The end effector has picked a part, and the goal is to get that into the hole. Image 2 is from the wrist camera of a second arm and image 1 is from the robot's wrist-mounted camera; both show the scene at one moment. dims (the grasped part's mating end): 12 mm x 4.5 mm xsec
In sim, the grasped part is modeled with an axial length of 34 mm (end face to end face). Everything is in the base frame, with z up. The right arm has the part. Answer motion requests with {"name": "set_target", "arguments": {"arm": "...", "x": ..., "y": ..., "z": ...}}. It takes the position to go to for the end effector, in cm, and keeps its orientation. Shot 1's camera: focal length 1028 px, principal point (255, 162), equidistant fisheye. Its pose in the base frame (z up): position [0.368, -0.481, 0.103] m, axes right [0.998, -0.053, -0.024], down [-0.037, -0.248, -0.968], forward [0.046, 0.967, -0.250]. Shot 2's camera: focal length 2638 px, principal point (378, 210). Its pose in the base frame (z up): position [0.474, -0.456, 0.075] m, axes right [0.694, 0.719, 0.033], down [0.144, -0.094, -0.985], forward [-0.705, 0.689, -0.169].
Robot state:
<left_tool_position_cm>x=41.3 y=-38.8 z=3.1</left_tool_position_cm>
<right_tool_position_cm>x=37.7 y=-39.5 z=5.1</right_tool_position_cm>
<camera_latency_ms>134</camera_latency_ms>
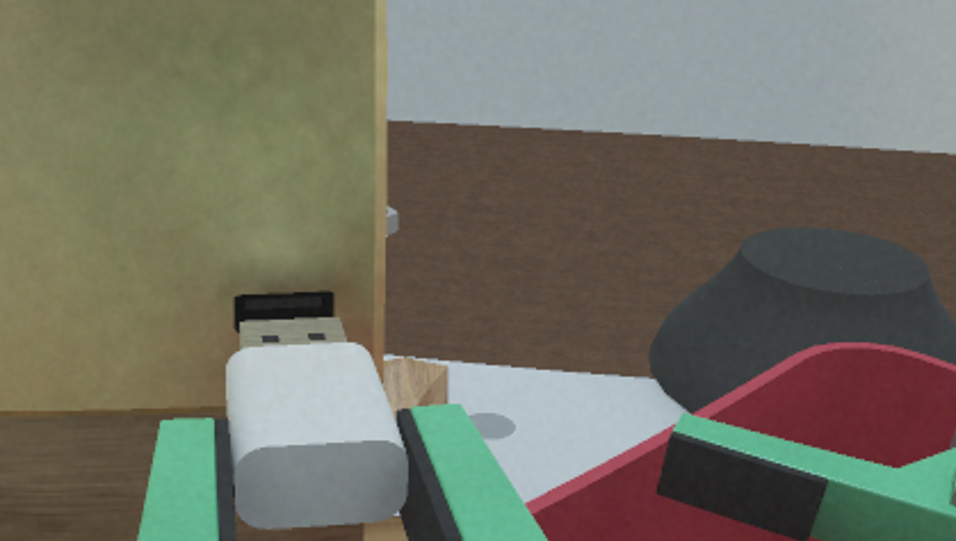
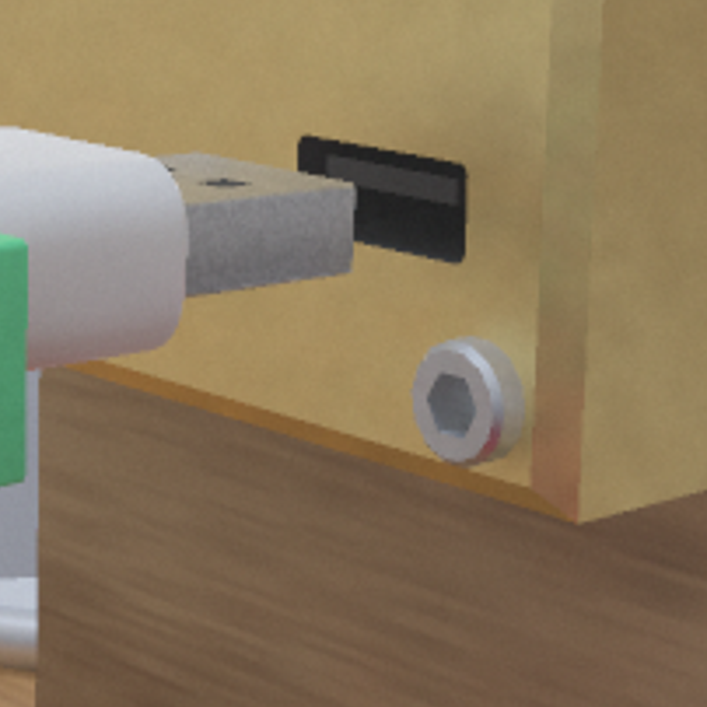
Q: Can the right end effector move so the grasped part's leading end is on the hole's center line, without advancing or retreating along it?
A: {"name": "set_target", "arguments": {"arm": "right", "x": 37.7, "y": -39.5, "z": 5.1}}
